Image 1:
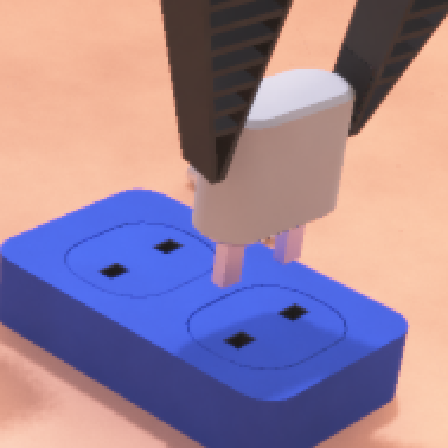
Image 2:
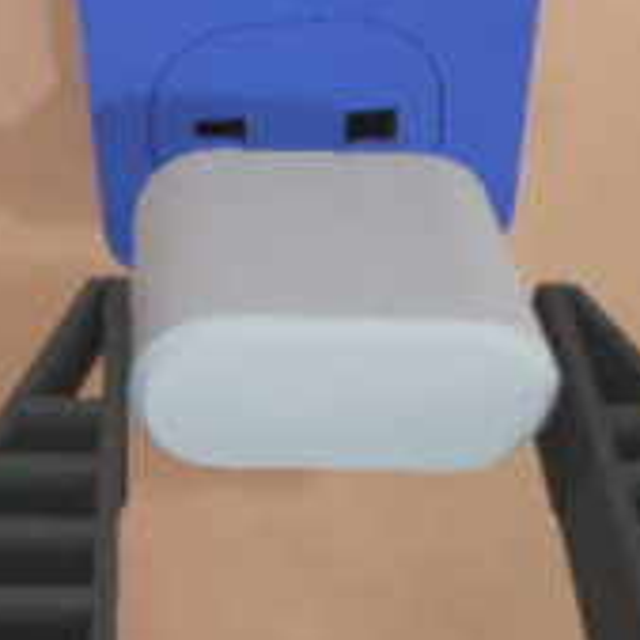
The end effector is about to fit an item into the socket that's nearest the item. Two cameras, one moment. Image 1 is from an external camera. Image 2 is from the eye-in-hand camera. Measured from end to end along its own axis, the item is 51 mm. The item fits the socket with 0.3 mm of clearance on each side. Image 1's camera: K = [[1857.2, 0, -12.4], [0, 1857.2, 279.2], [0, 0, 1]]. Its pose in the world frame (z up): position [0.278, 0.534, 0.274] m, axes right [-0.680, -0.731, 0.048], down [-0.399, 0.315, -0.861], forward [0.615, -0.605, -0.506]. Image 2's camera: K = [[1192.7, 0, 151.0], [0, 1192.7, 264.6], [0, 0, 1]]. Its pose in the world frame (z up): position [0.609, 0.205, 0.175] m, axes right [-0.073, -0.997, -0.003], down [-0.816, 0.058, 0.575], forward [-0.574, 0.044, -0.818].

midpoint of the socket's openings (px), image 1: [267, 325]
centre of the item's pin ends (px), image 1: [256, 271]
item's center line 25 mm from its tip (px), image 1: [268, 186]
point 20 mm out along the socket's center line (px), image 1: [276, 259]
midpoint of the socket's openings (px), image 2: [295, 130]
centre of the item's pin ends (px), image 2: [297, 150]
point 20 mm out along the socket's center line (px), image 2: [309, 203]
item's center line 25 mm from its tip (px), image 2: [317, 258]
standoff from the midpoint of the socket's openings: 14.6 mm
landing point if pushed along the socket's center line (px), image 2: [287, 100]
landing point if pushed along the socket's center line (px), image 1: [249, 319]
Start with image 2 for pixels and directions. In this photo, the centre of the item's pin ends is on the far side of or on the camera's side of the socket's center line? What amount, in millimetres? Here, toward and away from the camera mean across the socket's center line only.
5.2 mm to the camera's side
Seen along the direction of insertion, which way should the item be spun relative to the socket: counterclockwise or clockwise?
It should be spun counterclockwise.
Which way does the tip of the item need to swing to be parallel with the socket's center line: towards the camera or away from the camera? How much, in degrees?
0 degrees
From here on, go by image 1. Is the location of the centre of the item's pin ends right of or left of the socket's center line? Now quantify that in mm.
4.7 mm left
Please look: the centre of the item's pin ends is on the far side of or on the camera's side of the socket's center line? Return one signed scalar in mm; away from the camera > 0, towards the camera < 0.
2.1
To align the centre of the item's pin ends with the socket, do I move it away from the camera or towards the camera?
towards
